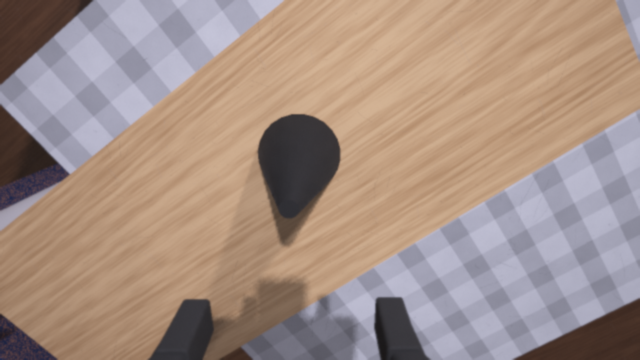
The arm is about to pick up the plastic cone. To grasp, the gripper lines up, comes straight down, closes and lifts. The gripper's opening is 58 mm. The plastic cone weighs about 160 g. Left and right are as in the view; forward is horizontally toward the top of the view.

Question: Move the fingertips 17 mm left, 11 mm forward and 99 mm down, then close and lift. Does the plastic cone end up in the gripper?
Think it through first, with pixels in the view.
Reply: Open fingertips: (229, 187) and (324, 186)
Their height above the table: 90 mm
Way in: clear.
The fingers overlap it by 23 mm from their tips.
Width at the pads: 23 mm
Once gripped, the pads press on it about 15° from head-on.
Weight: about 160 g
Center of mass: (297, 166), 5 mm horizontally from the middle of where it's gripped
The pads can hold that.
Answer: Yes.

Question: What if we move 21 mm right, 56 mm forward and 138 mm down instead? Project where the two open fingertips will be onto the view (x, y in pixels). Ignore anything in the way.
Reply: (293, 105) and (379, 104)

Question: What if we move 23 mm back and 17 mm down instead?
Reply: (229, 332) and (365, 330)
